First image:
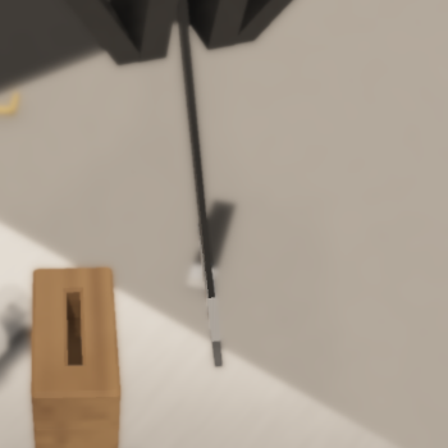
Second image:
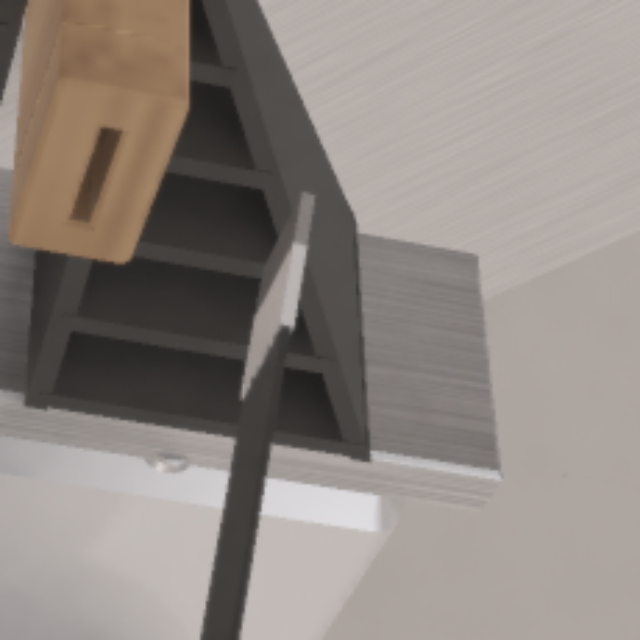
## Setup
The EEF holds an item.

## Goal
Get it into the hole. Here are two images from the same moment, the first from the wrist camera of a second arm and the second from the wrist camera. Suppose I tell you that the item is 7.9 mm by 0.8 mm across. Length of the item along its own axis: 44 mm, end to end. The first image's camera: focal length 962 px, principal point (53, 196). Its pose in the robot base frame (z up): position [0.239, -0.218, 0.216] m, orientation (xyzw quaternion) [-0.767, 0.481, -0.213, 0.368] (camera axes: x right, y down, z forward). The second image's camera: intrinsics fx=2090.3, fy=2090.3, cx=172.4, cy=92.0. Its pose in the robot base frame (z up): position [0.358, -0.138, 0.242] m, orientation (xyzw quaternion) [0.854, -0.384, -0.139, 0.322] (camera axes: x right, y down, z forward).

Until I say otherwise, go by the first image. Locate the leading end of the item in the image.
(213, 329)

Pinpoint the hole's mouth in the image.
(74, 325)

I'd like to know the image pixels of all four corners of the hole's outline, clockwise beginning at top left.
(66, 290), (80, 289), (82, 363), (67, 363)

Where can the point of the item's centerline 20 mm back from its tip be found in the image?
(197, 173)

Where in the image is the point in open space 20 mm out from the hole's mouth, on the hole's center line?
(71, 157)

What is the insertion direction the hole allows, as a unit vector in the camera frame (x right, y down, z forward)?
[0.02, 0.72, 0.69]

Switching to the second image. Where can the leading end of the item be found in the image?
(288, 233)

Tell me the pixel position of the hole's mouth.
(95, 179)

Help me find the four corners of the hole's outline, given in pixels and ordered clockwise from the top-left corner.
(101, 129), (122, 133), (89, 226), (69, 222)

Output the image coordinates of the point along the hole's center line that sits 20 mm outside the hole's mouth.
(84, 459)

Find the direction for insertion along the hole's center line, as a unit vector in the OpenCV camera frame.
[0.00, -0.70, 0.71]

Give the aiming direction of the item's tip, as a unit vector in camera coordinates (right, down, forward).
[0.17, -0.70, 0.69]

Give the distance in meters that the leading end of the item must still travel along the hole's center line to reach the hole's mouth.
0.0004 m

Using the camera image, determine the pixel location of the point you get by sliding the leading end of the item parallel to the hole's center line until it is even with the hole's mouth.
(288, 227)

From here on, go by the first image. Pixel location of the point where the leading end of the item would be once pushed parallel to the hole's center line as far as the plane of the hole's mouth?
(213, 332)

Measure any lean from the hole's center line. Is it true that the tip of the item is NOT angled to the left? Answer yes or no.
yes

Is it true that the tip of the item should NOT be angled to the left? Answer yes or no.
no

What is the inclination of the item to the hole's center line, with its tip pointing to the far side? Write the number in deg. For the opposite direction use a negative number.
4

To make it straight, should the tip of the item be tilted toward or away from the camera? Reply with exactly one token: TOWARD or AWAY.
TOWARD

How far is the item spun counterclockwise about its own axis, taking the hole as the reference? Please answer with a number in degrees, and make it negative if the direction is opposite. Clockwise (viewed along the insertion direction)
0

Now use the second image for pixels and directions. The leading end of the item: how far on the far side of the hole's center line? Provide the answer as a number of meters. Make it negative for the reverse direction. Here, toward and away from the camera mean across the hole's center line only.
0.0044
